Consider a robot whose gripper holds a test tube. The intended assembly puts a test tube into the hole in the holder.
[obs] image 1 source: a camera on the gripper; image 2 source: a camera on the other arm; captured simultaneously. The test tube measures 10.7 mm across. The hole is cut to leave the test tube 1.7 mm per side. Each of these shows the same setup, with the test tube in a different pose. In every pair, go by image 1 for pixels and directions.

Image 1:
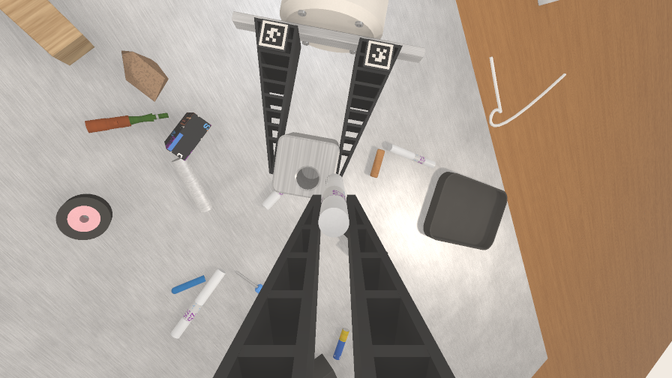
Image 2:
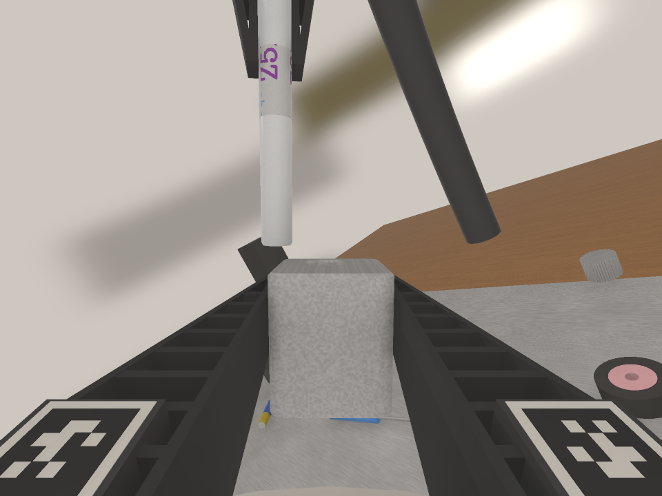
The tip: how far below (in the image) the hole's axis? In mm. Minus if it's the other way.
0.9
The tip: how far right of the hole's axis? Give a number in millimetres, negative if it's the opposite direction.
16.5
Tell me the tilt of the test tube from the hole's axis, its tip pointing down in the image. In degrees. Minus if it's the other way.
1
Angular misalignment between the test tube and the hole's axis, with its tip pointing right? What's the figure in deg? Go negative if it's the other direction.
0
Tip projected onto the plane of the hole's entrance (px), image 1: [334, 180]
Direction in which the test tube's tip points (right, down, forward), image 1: [0.00, -0.18, 0.98]

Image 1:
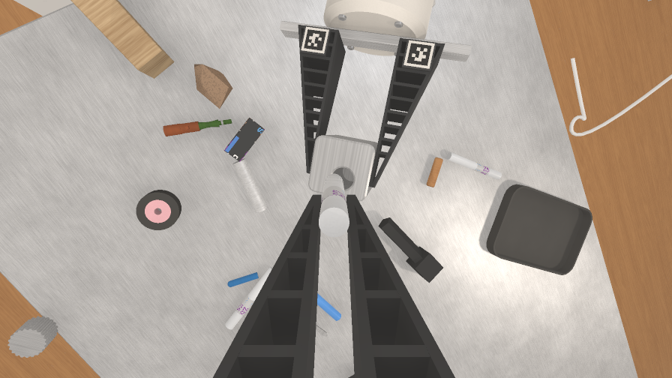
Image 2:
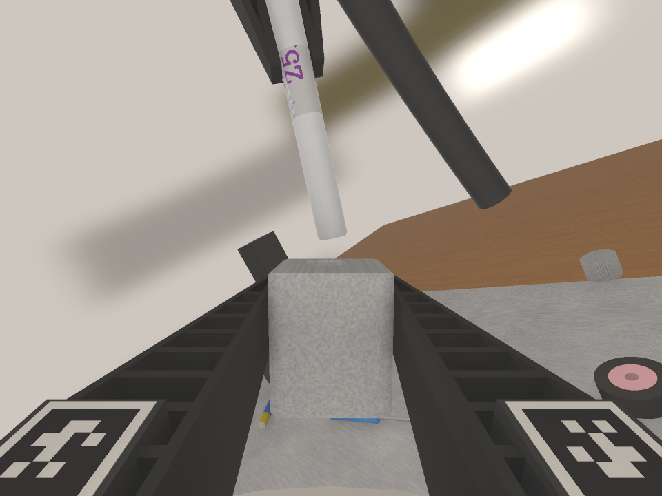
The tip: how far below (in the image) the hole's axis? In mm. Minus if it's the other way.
0.9
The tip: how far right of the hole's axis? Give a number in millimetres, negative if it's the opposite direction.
-3.3
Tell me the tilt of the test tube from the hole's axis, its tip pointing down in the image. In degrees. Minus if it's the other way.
-1
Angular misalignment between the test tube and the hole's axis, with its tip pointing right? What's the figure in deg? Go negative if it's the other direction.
-12
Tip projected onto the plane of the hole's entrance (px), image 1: [337, 180]
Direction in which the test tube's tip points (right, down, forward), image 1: [0.00, -0.18, 0.98]
